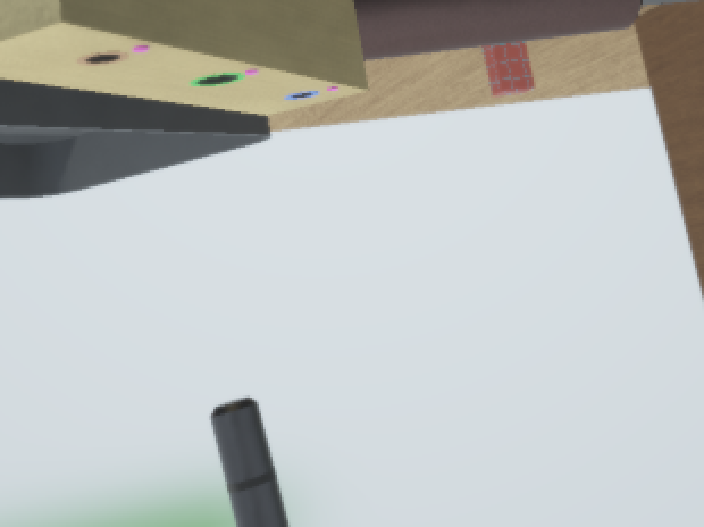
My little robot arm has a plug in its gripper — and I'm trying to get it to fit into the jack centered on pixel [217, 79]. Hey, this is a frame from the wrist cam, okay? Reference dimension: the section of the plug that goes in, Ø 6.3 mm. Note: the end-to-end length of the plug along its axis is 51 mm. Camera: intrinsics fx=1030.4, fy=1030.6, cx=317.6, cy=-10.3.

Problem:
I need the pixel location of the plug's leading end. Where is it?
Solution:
(231, 401)
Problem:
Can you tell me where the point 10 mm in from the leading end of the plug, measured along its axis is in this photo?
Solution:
(252, 483)
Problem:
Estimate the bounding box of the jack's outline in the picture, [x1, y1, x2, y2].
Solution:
[196, 74, 238, 84]
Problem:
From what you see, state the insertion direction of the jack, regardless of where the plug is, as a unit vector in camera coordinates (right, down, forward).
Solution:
[-0.16, -0.95, 0.27]
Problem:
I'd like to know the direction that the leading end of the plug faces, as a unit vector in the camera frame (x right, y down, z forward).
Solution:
[-0.28, -0.92, 0.27]
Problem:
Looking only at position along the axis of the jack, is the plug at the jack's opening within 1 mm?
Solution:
no
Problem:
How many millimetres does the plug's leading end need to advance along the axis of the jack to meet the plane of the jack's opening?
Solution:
44.9 mm
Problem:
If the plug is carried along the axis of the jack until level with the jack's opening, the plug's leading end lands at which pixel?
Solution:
(189, 61)
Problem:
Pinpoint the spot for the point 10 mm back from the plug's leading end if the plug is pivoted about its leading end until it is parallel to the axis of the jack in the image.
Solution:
(242, 486)
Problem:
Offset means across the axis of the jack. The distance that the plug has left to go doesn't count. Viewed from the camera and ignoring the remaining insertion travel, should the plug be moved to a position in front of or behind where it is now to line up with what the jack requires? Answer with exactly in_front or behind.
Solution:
behind
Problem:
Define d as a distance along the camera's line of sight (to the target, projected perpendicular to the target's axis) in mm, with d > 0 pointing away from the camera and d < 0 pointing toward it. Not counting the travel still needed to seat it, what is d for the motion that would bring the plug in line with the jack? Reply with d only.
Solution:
15.3
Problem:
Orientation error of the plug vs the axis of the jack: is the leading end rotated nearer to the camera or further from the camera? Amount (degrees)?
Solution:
1 degree further
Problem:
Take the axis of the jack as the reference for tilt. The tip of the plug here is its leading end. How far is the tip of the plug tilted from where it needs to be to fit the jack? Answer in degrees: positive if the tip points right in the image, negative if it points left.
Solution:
-7°
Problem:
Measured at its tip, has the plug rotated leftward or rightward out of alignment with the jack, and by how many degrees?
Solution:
Leftward, 7°
